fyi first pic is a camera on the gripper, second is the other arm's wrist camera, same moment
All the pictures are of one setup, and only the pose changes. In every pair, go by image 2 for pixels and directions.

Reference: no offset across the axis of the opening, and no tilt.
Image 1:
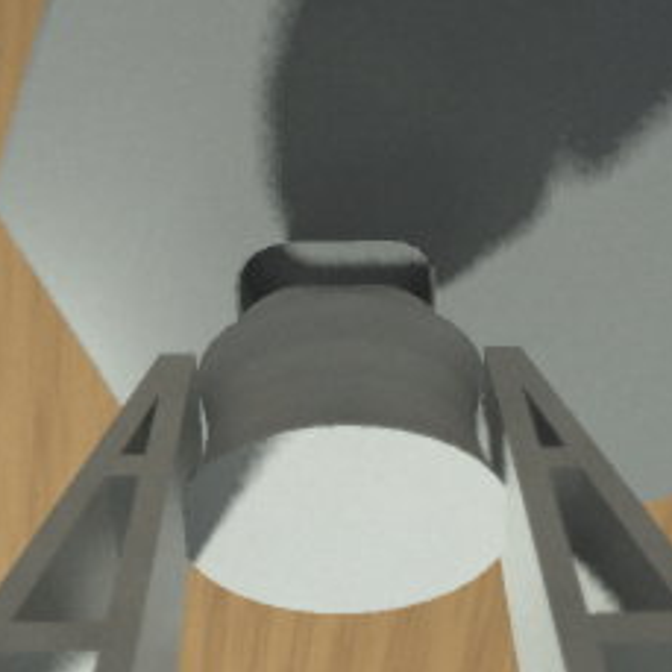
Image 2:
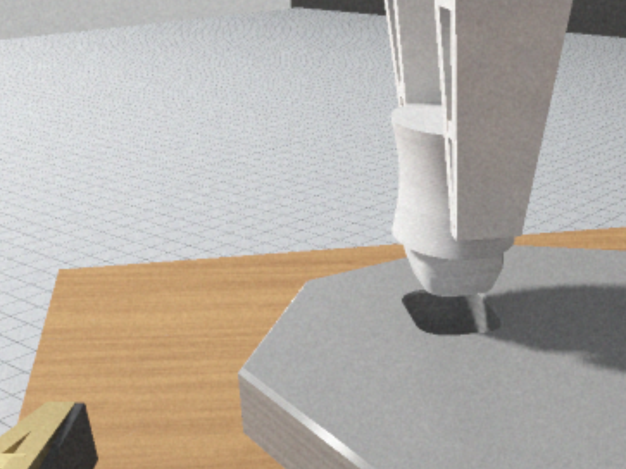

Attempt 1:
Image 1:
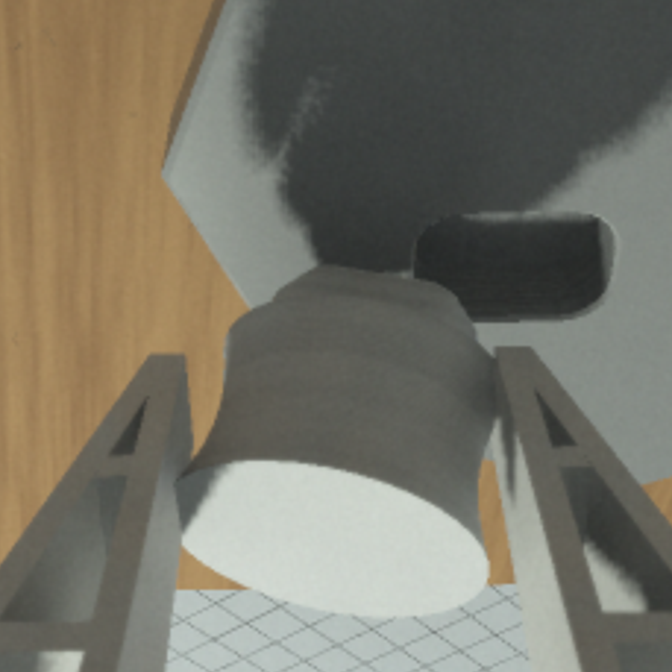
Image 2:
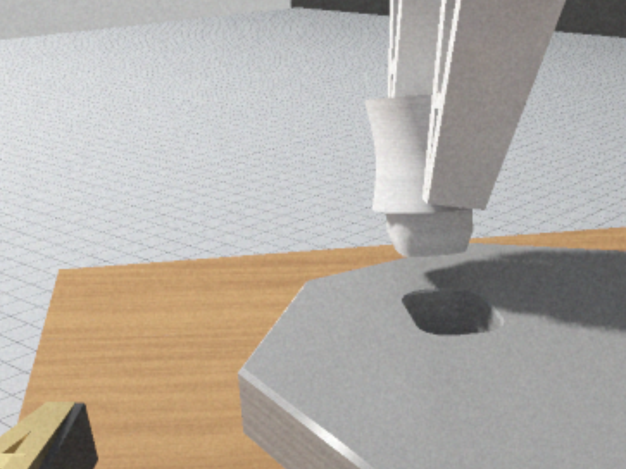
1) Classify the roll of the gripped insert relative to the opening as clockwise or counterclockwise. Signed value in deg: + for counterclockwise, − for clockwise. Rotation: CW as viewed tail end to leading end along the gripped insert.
-3

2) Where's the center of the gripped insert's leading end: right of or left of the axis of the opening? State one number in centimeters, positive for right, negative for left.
-0.5

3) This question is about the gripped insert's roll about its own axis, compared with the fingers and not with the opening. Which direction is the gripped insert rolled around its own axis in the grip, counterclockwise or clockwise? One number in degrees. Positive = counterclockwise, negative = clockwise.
-3

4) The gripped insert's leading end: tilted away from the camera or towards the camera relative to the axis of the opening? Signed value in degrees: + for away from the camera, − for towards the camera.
-12
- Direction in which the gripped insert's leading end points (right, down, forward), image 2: [0.06, 0.97, 0.24]

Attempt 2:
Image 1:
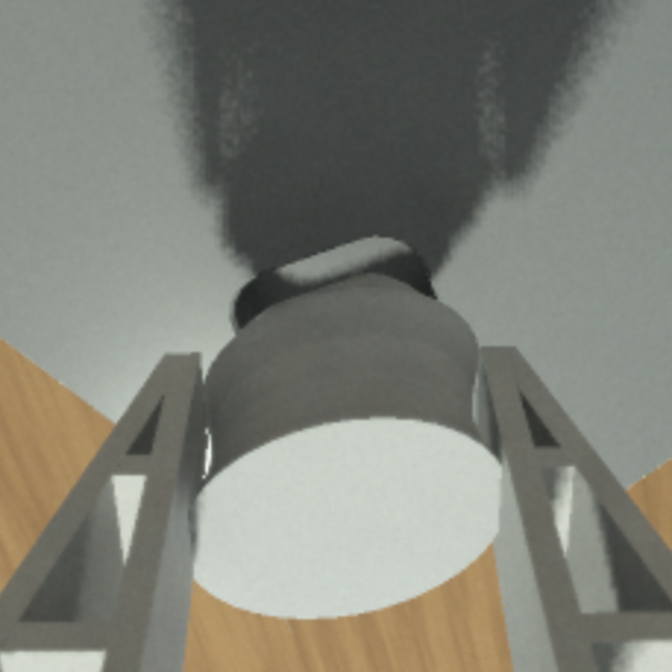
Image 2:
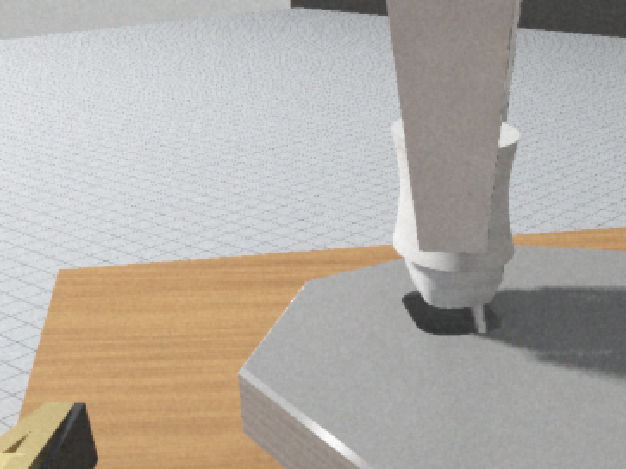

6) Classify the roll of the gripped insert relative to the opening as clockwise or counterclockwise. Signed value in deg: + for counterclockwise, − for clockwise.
0

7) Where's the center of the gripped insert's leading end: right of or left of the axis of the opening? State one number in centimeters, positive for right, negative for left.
0.0

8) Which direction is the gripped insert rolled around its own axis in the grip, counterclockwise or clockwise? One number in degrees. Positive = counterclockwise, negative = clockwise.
21

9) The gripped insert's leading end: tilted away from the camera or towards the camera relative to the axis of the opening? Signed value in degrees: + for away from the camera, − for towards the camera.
0
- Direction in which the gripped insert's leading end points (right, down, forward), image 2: [-0.01, 0.90, 0.43]
